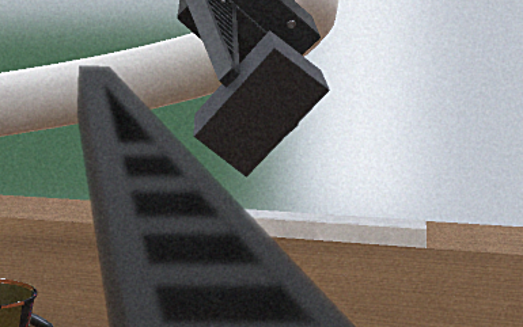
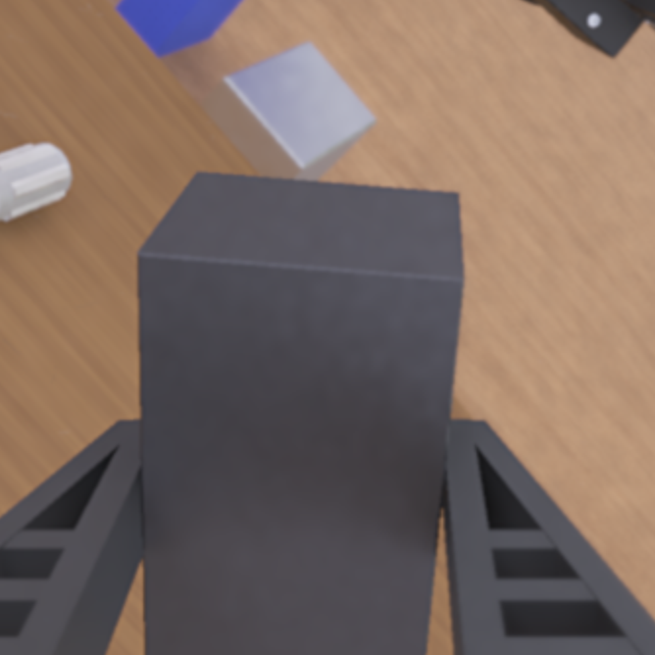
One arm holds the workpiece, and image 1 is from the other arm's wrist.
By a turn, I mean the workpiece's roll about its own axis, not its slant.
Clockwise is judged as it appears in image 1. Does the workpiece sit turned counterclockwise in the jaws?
yes
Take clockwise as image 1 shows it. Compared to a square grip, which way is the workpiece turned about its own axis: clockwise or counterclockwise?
counterclockwise
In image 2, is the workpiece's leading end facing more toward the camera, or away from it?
away
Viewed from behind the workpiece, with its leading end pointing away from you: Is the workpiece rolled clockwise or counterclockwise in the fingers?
clockwise
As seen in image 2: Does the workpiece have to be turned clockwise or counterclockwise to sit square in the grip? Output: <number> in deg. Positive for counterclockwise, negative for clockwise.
4
